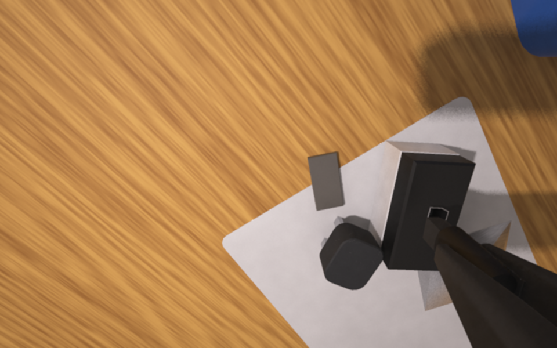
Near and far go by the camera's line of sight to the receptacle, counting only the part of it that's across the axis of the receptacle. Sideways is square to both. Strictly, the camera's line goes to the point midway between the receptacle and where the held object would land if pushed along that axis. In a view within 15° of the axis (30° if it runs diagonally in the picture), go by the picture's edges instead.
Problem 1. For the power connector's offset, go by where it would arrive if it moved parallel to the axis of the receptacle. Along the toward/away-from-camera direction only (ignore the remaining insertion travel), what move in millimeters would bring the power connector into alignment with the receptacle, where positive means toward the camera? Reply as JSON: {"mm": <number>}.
{"mm": -14}
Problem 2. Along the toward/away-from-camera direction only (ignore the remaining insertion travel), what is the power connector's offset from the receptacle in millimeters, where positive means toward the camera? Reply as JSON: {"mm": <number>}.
{"mm": 14}
